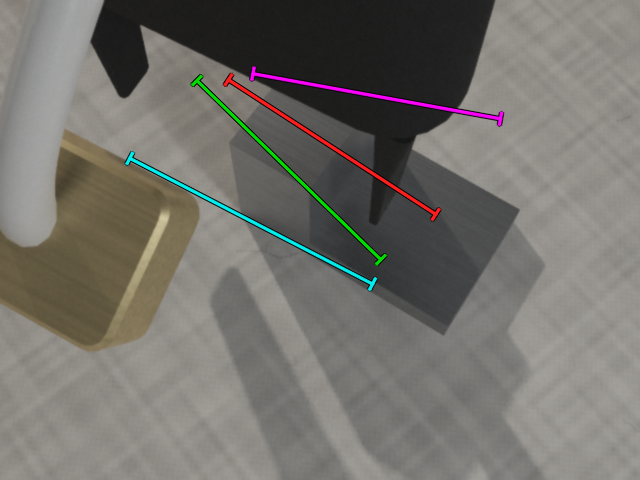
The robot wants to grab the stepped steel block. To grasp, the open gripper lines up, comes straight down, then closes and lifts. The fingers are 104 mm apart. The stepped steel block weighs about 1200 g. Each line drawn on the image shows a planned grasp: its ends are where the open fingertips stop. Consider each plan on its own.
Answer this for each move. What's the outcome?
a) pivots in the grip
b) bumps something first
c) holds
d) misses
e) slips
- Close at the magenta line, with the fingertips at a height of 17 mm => e
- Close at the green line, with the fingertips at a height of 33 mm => a
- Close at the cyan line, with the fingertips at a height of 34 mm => d
